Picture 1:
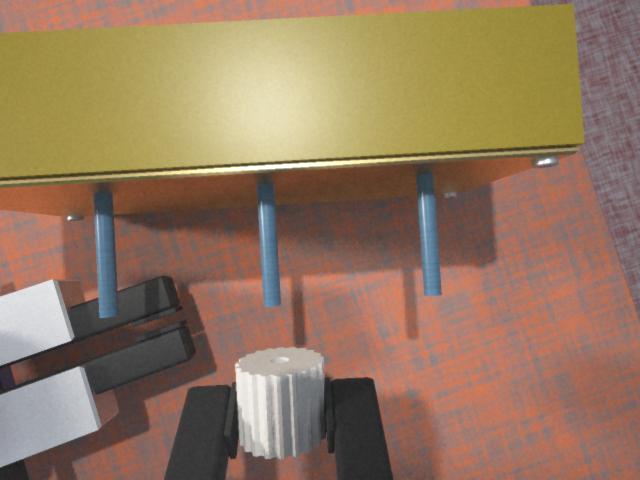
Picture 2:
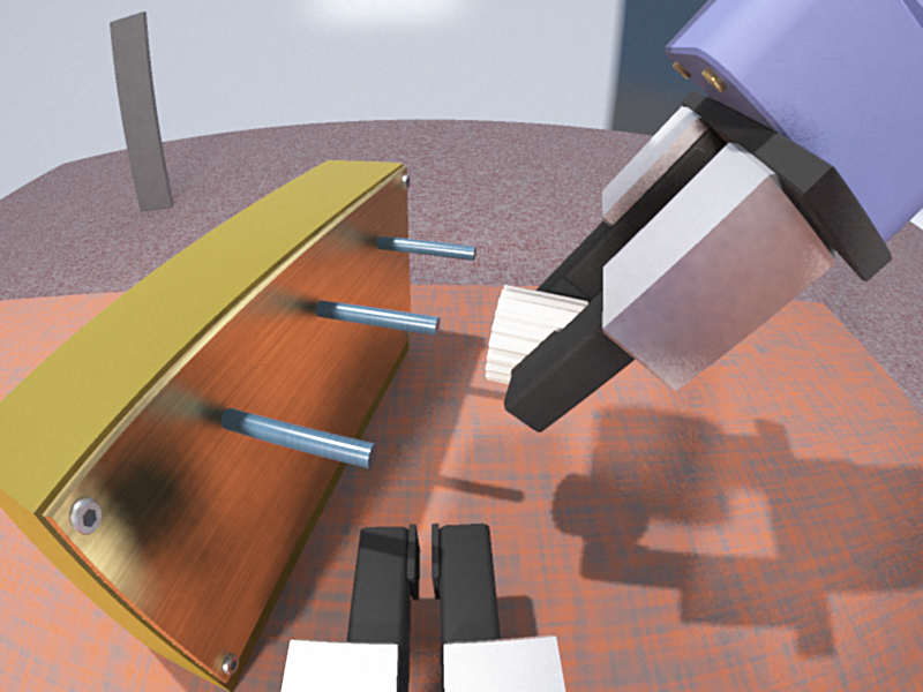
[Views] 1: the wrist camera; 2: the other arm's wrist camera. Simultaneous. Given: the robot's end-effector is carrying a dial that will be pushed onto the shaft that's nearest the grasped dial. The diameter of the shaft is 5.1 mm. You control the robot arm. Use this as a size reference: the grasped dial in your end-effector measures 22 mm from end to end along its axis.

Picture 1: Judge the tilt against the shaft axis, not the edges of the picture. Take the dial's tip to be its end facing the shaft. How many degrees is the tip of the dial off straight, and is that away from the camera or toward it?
2.5°, toward the camera
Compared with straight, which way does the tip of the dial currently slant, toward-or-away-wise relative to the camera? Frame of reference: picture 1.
Toward the camera
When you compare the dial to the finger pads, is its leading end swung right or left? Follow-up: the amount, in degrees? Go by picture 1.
0.0°
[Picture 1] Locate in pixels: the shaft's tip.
(272, 305)
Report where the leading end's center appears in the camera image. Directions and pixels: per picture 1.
(279, 360)
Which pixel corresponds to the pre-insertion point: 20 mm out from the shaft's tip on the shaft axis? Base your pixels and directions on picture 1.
(276, 373)
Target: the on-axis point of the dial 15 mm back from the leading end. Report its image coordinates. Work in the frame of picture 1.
(282, 410)
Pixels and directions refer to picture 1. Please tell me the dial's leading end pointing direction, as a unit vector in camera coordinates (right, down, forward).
[-0.05, -1.00, -0.02]
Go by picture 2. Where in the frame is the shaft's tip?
(437, 326)
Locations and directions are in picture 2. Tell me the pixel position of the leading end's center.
(496, 332)
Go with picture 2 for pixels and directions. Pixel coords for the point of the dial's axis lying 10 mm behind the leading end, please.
(533, 339)
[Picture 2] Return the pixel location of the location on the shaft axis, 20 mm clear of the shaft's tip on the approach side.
(510, 337)
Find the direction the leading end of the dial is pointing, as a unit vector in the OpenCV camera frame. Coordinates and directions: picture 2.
[-0.97, -0.20, 0.15]
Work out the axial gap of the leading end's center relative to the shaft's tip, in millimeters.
16
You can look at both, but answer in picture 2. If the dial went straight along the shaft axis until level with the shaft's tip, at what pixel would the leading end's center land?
(438, 322)
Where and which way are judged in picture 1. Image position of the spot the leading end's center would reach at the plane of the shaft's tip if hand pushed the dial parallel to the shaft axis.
(276, 305)
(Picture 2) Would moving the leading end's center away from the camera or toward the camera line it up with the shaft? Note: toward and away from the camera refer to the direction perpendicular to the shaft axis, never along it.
Toward
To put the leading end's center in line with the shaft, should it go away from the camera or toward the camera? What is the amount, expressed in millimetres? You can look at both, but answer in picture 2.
1 mm toward
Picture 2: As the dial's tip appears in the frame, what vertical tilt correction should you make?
Tip tilted down
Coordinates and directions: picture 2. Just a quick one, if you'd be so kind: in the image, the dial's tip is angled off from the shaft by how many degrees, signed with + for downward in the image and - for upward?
-2.5°
